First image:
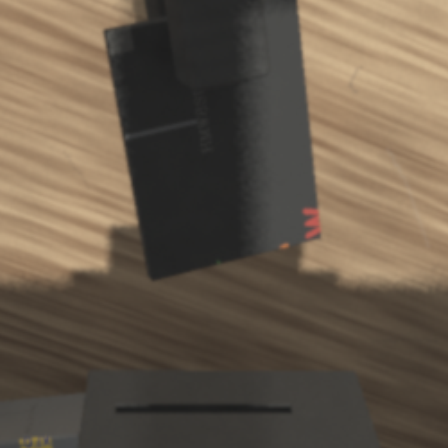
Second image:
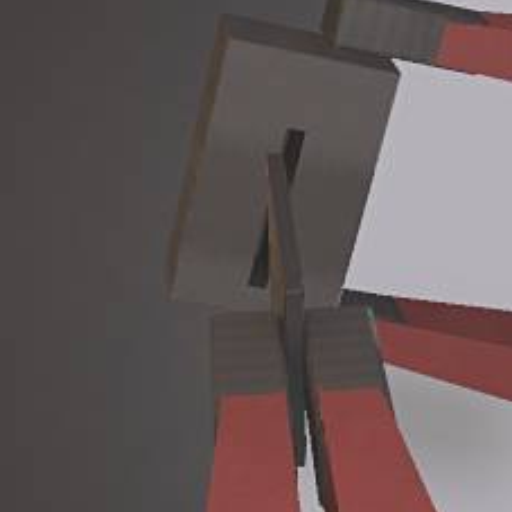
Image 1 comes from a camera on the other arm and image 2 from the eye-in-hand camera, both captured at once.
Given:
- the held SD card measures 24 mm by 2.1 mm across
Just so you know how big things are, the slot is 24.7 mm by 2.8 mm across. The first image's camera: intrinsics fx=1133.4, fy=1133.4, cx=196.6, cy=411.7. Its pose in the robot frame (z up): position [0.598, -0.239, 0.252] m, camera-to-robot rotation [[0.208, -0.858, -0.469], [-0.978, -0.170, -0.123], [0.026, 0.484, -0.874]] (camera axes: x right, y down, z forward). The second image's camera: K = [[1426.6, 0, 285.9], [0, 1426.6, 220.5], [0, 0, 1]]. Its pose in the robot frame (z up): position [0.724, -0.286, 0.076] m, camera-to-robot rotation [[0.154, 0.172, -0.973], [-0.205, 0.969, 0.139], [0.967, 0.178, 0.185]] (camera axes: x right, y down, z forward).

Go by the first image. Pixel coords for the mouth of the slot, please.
(203, 408)
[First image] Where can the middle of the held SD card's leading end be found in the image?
(235, 257)
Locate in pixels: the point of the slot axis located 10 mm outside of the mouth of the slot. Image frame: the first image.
(204, 343)
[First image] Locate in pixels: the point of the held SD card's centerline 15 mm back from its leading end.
(219, 148)
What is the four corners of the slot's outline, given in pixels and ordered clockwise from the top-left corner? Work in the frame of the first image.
(115, 403), (290, 403), (292, 413), (114, 413)
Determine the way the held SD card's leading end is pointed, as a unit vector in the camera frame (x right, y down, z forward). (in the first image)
[0.15, 0.86, 0.48]
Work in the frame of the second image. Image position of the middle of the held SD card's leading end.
(276, 234)
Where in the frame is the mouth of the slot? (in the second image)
(276, 210)
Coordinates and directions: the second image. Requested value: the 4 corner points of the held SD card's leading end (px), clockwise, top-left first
(266, 152), (283, 151), (286, 312), (270, 312)
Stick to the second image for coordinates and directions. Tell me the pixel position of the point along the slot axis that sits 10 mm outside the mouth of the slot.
(282, 235)
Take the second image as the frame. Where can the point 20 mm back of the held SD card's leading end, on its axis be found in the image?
(288, 321)
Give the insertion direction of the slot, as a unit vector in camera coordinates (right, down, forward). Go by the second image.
[-0.10, -0.35, 0.93]
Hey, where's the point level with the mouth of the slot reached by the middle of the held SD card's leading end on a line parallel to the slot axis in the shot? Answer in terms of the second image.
(263, 180)
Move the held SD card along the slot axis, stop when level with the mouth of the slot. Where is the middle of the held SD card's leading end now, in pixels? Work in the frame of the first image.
(230, 399)
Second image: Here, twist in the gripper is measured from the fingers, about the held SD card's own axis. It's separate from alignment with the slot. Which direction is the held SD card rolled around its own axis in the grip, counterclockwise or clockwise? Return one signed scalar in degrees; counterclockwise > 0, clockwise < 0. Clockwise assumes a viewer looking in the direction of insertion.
0.0
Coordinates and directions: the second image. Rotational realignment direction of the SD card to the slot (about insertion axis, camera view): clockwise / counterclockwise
clockwise
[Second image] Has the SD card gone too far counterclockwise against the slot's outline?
Yes
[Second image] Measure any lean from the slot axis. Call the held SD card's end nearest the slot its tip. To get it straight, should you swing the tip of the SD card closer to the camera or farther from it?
farther
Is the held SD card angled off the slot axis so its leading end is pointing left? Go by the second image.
no
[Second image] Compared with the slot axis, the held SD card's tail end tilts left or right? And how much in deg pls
3.5° left
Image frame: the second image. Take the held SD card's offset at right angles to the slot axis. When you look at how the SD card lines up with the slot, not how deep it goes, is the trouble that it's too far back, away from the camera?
No
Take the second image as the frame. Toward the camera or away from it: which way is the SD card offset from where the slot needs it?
Toward
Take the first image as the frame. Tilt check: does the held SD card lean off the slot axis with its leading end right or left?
right
